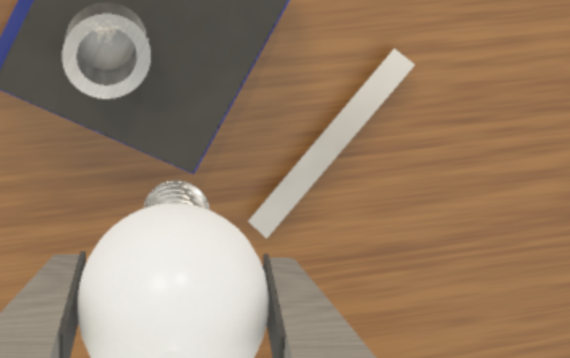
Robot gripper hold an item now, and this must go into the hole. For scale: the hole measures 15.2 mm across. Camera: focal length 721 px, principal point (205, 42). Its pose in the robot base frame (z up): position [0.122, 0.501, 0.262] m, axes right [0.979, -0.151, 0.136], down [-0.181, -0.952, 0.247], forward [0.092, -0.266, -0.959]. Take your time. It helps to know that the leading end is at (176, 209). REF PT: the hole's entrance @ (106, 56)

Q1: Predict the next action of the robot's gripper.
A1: Tilt the item's back end 6° right, pivoting on its leading end. Shift the item 1.12 cm left and 2.40 cm closer to the camera. Then push it straight in.
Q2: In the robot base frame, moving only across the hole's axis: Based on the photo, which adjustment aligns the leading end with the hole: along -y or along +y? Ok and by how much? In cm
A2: +y, 2.46 cm
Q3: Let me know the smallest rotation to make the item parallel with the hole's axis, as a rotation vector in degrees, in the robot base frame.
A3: [1, 6, 0]
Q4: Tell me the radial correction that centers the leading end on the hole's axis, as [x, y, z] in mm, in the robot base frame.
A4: [-9.8, 24.6, 0.0]
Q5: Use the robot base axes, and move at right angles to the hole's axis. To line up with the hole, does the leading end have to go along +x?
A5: No
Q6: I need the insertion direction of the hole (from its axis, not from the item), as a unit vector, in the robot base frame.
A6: [0.00, 0.00, -1.00]
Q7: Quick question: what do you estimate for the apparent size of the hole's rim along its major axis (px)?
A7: 61 px
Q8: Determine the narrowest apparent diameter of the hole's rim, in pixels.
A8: 58 px
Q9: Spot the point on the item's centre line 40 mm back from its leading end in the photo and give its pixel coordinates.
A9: (172, 329)
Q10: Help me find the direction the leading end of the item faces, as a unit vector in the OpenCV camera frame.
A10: [-0.03, -0.24, 0.97]
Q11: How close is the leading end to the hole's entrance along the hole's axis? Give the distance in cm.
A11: 3.92 cm
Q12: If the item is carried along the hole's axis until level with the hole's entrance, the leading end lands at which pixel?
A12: (161, 139)
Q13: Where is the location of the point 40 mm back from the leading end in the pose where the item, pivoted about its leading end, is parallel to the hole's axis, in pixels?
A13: (200, 329)
